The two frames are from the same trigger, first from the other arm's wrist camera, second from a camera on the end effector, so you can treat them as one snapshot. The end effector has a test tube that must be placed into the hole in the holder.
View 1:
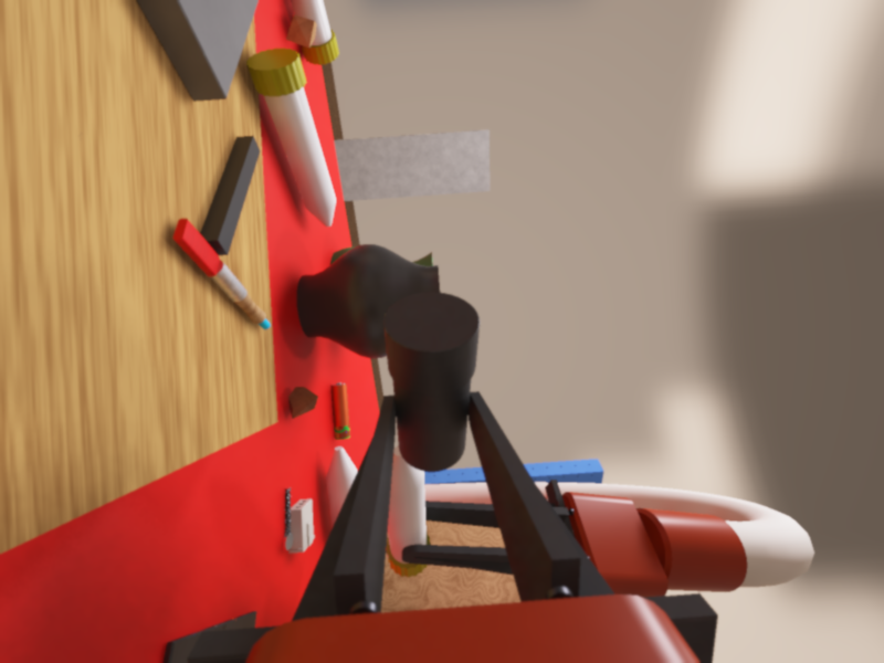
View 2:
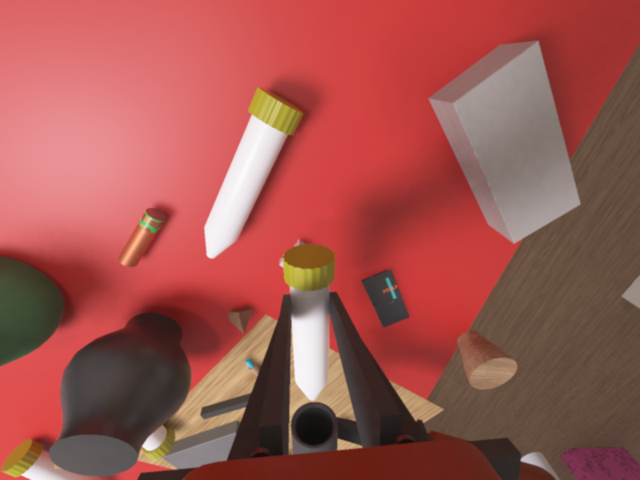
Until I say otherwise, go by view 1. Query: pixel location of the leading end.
(399, 450)

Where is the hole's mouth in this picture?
(432, 441)

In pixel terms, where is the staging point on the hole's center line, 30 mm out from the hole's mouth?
(432, 473)

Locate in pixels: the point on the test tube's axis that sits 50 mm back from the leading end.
(404, 499)

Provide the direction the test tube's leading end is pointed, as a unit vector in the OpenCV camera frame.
[0.01, -0.77, -0.64]

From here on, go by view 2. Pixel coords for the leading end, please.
(312, 396)

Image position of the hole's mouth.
(314, 423)

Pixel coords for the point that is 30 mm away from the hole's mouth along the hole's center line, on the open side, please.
(313, 396)

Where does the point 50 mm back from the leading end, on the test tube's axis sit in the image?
(311, 349)

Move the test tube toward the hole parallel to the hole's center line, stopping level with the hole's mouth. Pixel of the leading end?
(312, 402)

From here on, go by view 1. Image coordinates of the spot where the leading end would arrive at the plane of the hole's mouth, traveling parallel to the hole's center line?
(399, 443)

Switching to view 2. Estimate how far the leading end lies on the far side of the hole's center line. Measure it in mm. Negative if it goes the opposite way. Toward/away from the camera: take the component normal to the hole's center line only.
17.1

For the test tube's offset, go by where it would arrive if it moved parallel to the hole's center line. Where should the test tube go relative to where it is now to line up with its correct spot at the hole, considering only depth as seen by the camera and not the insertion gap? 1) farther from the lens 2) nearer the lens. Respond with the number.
2

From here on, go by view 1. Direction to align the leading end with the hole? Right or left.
right
